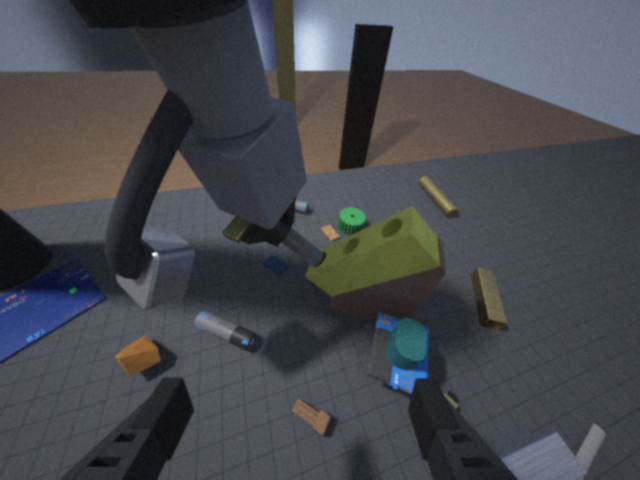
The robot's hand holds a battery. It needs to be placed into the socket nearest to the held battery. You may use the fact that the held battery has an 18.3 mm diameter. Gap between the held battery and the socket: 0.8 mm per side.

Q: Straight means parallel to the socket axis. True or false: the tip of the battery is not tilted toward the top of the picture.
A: False

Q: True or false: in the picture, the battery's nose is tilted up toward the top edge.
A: True

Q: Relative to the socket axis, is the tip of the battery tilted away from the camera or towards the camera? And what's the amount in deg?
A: Away, 1°

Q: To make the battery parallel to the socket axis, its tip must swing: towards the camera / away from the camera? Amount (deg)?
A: Towards, 1°

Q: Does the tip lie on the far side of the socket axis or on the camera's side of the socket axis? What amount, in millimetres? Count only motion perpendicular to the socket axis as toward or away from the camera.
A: Can't tell exactly from this view: somewhere between 2.0 mm to the camera's side and 9.0 mm to the far side. A closer look or another angle would help.
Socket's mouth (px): (319, 259)
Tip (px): (317, 259)
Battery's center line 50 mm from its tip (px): (281, 231)
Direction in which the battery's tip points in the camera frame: [0.70, 0.59, 0.39]
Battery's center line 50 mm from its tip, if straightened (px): (282, 229)
